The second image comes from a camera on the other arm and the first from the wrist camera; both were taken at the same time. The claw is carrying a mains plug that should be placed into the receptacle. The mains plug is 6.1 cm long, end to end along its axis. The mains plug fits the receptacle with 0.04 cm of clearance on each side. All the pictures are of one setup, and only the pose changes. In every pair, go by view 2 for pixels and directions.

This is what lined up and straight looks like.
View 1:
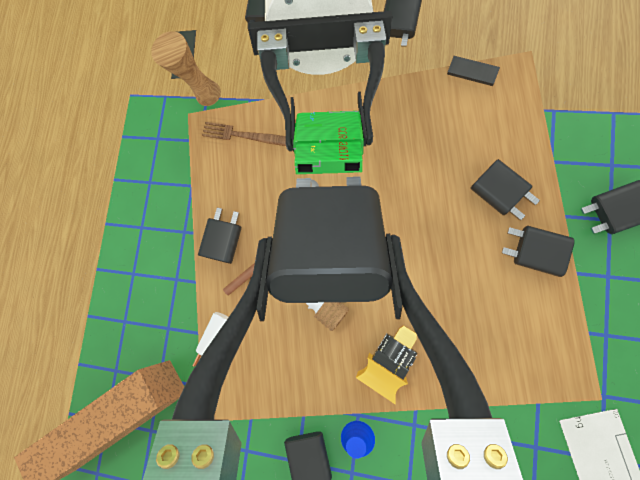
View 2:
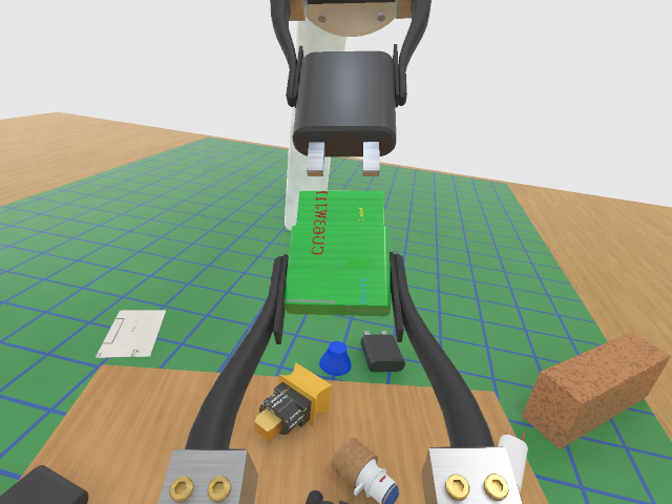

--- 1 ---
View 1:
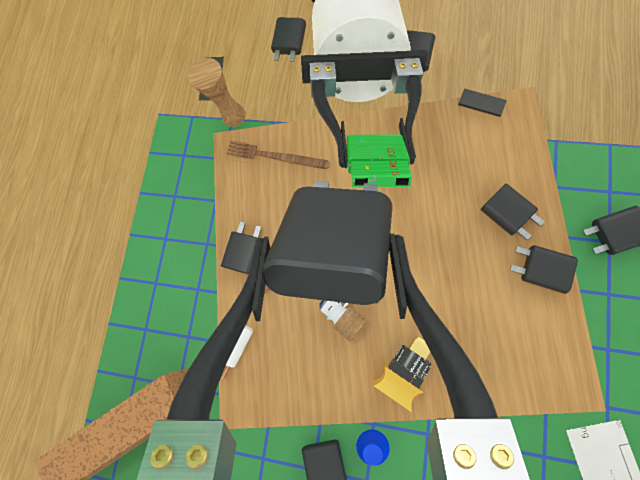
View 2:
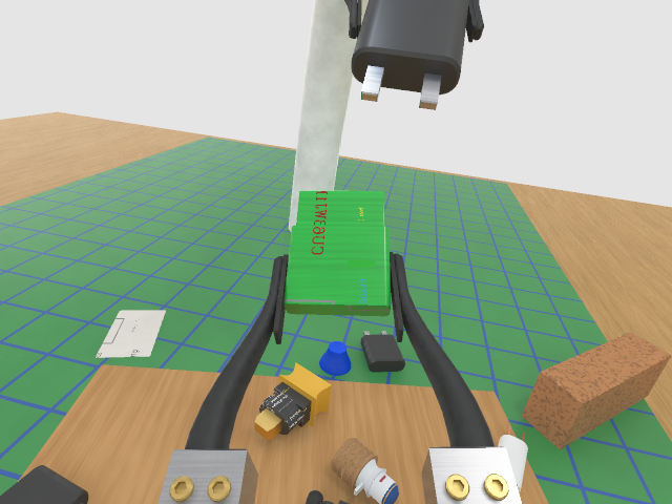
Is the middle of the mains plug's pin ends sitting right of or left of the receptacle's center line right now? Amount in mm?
right, 20.9 mm

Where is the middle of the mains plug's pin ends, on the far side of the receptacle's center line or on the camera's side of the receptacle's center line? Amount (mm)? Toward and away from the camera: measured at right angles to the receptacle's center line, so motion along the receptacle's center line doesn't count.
camera's side, 17.2 mm

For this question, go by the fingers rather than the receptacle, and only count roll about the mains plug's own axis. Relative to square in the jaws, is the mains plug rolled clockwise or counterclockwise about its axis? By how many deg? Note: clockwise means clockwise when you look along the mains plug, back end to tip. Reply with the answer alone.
0°

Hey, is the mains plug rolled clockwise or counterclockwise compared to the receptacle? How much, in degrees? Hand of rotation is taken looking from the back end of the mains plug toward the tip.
counterclockwise, 2°
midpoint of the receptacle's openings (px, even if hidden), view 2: (341, 195)
